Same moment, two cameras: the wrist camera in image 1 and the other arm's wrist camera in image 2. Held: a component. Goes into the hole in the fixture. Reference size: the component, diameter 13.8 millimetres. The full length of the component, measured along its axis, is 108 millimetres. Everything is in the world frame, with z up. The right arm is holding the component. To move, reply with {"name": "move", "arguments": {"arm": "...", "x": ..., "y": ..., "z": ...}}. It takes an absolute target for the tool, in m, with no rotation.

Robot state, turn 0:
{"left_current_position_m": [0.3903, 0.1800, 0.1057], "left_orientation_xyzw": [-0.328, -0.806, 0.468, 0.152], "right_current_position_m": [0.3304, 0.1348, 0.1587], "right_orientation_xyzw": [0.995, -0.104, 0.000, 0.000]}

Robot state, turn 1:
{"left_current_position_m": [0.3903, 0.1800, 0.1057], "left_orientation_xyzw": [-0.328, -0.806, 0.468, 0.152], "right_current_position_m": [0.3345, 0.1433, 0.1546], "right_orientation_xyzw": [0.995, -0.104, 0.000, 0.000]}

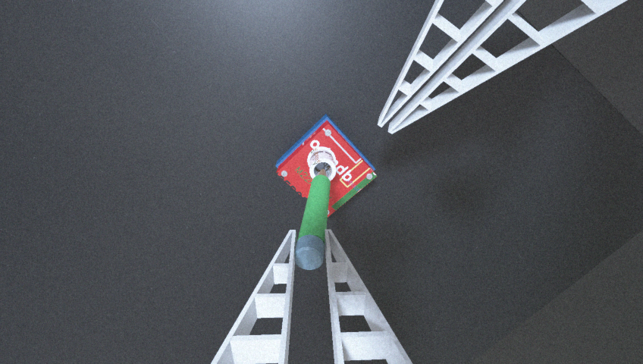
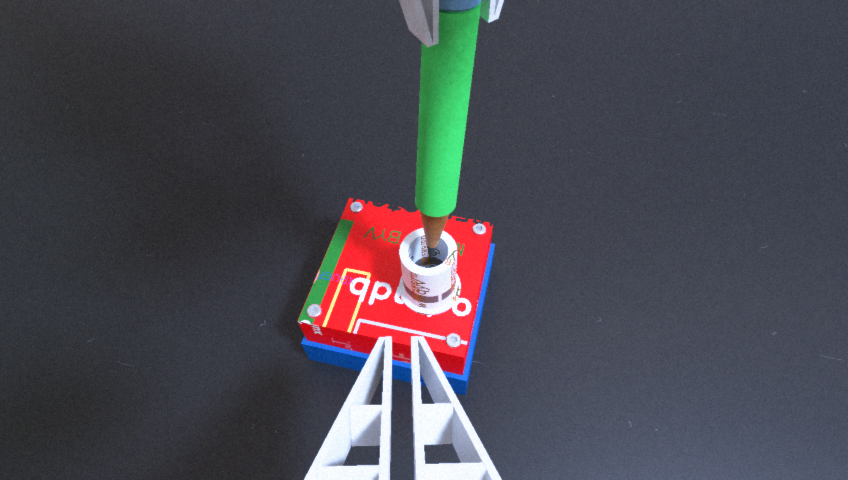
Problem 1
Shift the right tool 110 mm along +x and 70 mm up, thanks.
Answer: {"name": "move", "arguments": {"arm": "right", "x": 0.4445, "y": 0.1433, "z": 0.2246}}
